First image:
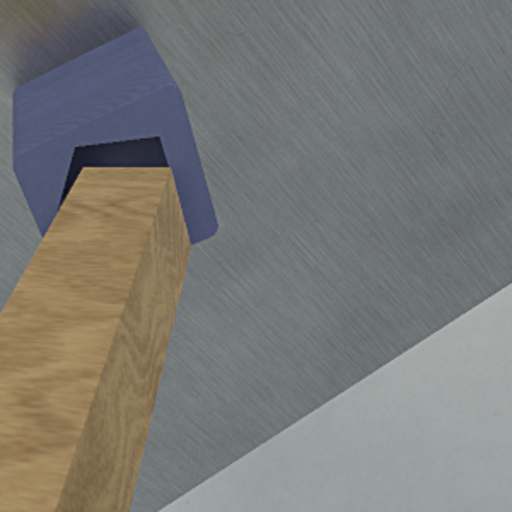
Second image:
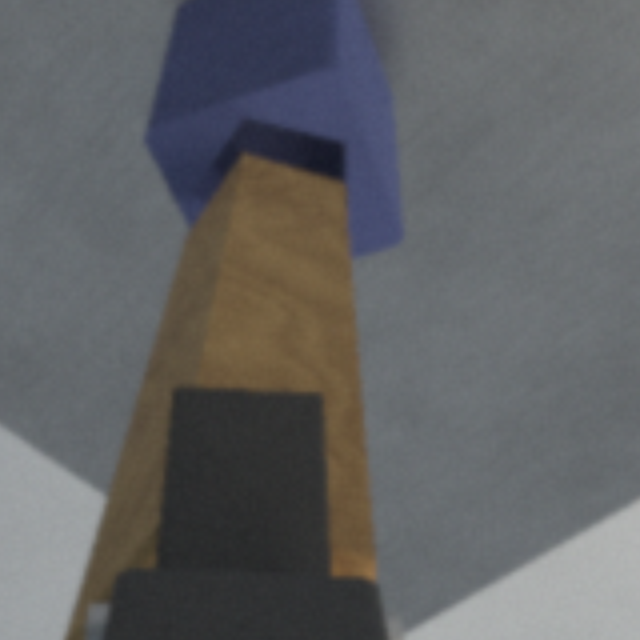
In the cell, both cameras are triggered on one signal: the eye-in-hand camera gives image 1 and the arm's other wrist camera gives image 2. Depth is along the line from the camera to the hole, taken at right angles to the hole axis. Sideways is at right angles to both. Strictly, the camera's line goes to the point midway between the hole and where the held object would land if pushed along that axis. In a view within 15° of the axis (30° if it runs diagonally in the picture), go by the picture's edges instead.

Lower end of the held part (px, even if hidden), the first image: [125, 222]
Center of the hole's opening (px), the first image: [117, 197]
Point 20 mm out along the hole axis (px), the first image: [125, 228]
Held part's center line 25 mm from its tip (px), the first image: [107, 265]
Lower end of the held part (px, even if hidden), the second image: [274, 233]
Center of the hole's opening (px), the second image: [277, 189]
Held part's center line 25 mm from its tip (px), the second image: [270, 276]
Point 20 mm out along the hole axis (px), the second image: [273, 241]
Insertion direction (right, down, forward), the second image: [0.01, -0.62, 0.79]
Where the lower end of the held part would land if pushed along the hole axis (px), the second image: [277, 190]
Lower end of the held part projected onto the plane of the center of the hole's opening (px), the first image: [118, 197]
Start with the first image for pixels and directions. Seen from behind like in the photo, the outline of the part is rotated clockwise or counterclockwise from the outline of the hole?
clockwise
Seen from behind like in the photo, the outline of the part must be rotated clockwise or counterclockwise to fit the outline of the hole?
counterclockwise
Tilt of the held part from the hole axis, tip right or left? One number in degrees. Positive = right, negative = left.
14
